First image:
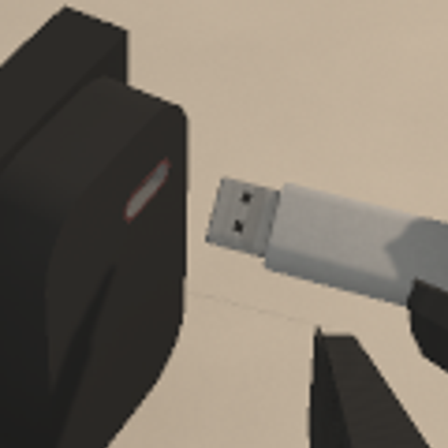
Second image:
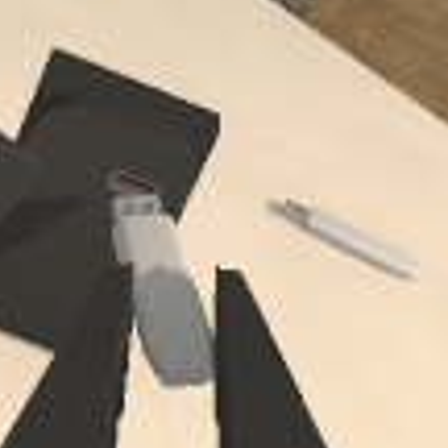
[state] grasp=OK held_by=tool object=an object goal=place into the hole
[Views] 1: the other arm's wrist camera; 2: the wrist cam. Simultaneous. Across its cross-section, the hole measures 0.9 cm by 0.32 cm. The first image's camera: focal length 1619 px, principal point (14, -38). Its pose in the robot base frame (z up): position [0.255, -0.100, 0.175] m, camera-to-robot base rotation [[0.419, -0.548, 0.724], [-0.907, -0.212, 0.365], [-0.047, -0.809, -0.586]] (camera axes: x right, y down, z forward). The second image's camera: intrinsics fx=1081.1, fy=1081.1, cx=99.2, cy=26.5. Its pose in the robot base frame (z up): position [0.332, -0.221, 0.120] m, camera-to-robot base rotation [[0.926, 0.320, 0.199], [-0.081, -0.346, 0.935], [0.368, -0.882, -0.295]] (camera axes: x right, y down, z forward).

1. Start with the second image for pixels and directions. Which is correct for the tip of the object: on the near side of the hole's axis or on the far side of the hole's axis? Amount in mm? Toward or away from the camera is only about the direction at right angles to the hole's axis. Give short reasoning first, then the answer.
The second image: leading end at (134, 201), hole at (134, 187)
The first image: leading end at (213, 209), hole at (147, 189)
Let g be the gap along the axis, d the offset away from the second image's camera, and s the offset to the right in the second image
s ≈ 0.3 mm
In the second image it looks 2.3 mm out along the axis: 0.42 g + 0.91 d = 2.3
In the first image it looks 7.9 mm out along the axis: 0.93 g + 0.34 d + 0.16 s = 7.9
Solving: g = 9.0 mm, d = -1.6 mm
Answer: near side, 1.6 mm

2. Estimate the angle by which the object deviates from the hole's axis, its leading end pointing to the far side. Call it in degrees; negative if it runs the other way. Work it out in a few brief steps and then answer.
Leading end at (134, 201)
30 mm back along its center line: (172, 325)
If it were straight, that would be at (123, 292)
The difference has a component of 31.0 px to the far side
At about 6.08 px/mm, that's 31.0 / 6.08 = 5.1 mm
Its tail end leans asin(5.1 / 30) = 10° that way, so its leading end points to the near side
Answer: -10

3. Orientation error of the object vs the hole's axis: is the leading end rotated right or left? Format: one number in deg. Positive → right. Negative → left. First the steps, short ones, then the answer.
Leading end at (134, 201)
30 mm back along its center line: (172, 325)
If it were straight, that would be at (123, 292)
The difference has a component of 53.3 px right
At about 6.91 px/mm, that's 53.3 / 6.91 = 7.7 mm
Its tail end leans asin(7.7 / 30) = 15° that way, so its leading end points left
Answer: -15
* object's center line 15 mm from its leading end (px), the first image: (343, 242)
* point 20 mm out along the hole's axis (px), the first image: (299, 256)
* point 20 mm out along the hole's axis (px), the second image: (127, 240)
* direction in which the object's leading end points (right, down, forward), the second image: [-0.15, -0.46, 0.87]
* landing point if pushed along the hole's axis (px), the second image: (137, 179)
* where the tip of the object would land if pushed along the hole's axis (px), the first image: (146, 179)
